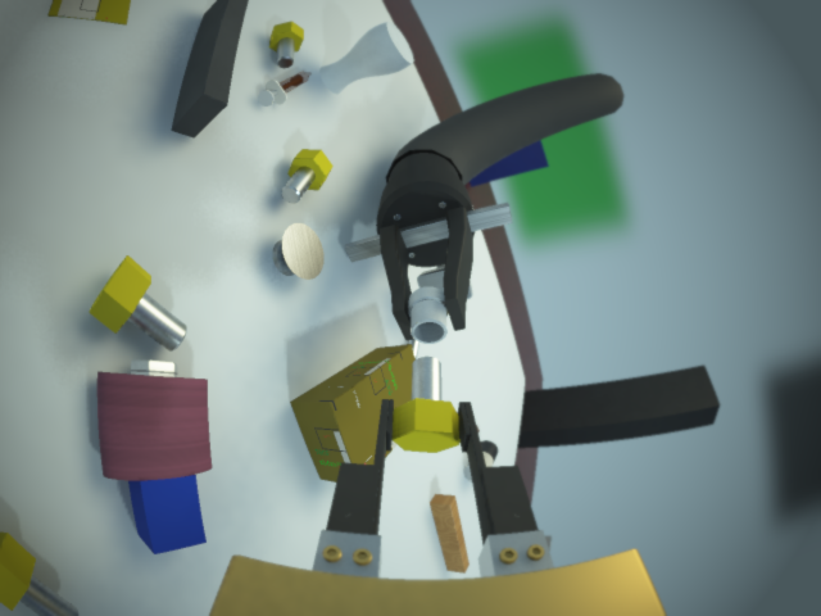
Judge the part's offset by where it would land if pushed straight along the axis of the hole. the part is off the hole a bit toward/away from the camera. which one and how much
away, 5.4 mm
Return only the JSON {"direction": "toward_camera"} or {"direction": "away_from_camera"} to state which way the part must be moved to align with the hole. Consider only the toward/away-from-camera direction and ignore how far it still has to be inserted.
{"direction": "toward_camera"}
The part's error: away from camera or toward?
Away from the camera.
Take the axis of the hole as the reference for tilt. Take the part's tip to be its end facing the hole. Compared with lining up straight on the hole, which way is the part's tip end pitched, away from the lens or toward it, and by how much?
Toward the lens, 4°
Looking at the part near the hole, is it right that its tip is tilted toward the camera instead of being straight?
Yes
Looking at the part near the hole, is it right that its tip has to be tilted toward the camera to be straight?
No
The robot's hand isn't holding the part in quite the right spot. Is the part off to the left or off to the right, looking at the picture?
It's off to the left.
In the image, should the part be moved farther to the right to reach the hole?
Yes
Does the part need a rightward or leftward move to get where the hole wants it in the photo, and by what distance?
Rightward, 1.5 mm
